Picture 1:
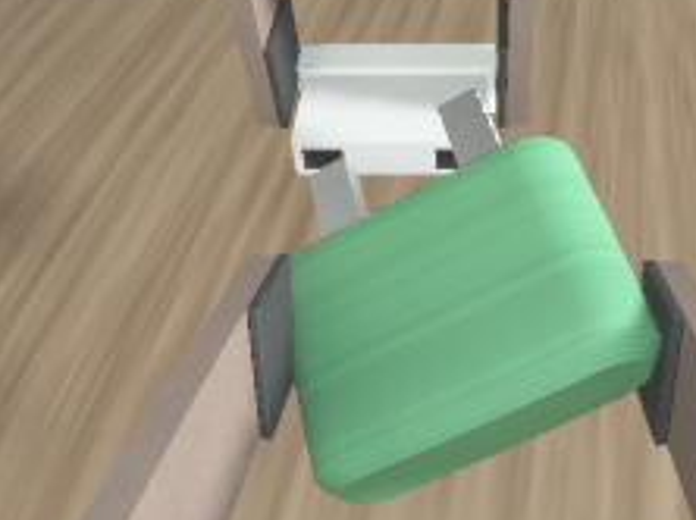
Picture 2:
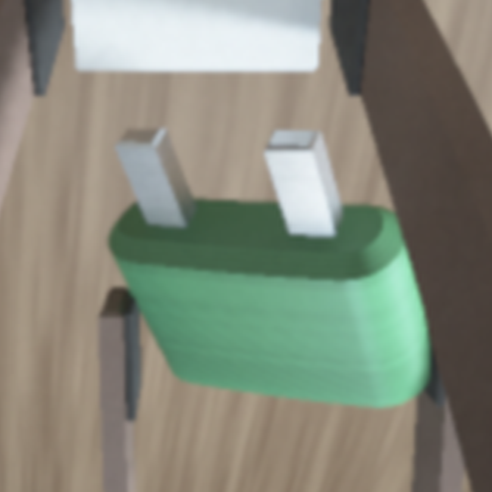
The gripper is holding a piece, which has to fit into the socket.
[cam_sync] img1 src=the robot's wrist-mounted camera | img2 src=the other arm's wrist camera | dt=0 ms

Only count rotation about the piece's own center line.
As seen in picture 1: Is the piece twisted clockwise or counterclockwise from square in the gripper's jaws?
Counterclockwise
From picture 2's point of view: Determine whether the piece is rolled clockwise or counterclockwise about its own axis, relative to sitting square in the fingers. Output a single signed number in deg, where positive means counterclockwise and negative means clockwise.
-24
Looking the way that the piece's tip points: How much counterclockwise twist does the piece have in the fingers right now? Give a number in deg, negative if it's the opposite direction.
24
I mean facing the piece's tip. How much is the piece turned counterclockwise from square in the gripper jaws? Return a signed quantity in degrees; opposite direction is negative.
-24
